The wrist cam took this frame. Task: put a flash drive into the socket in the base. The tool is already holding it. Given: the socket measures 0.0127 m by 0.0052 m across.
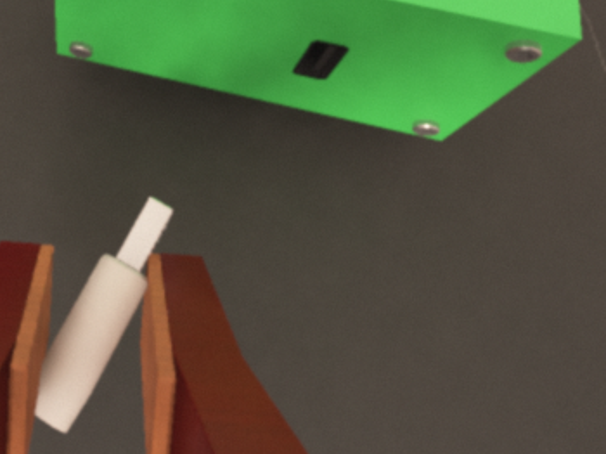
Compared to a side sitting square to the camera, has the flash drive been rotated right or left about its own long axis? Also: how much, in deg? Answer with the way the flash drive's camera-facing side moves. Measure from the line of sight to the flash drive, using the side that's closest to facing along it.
2 degrees left
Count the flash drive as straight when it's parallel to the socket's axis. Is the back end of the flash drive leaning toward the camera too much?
No
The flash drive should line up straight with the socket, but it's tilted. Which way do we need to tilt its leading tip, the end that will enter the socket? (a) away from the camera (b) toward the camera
a
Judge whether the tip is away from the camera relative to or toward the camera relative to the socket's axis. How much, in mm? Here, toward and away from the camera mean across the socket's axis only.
3.3 mm away
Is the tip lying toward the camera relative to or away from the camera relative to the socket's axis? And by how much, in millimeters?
3.3 mm away
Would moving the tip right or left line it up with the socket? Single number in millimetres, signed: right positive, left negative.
23.8
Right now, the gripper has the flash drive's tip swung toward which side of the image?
Right
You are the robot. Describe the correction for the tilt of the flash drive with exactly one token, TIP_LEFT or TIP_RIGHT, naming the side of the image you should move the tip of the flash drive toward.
TIP_LEFT
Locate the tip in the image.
(160, 209)
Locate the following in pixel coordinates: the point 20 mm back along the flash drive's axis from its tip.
(103, 311)
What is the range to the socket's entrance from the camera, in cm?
13.8 cm
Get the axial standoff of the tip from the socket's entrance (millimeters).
32.5
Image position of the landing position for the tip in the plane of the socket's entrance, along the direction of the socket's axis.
(191, 51)
